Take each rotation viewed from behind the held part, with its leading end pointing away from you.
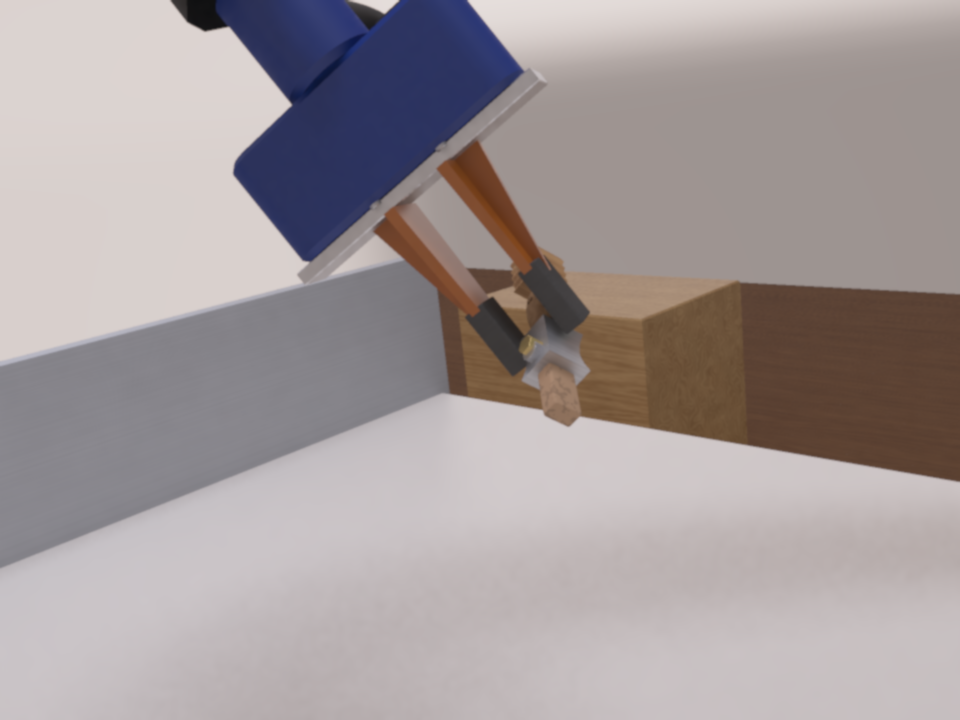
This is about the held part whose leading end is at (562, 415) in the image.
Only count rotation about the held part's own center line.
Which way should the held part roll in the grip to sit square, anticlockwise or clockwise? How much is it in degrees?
anticlockwise, 16 degrees
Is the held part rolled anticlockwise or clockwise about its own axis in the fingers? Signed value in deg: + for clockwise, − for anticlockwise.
+16
